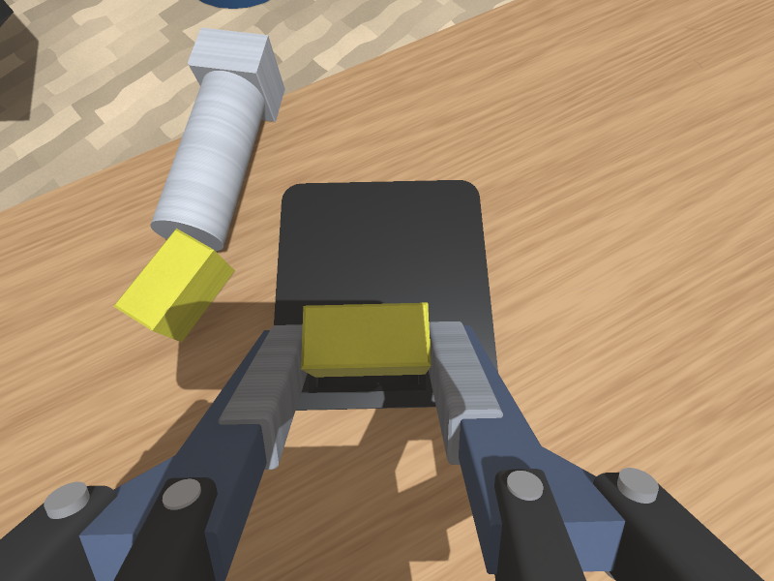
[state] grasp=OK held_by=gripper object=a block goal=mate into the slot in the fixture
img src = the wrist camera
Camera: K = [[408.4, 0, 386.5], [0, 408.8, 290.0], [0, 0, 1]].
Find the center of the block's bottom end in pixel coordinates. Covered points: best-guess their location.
(369, 348)
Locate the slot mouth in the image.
(366, 356)
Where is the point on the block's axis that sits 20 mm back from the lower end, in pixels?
(365, 335)
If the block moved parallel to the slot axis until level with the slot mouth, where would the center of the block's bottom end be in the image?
(372, 357)
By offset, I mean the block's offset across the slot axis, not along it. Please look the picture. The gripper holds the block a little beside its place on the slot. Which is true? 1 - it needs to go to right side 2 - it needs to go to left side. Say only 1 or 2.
2
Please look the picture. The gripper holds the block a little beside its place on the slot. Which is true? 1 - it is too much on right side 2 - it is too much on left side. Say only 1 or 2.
1
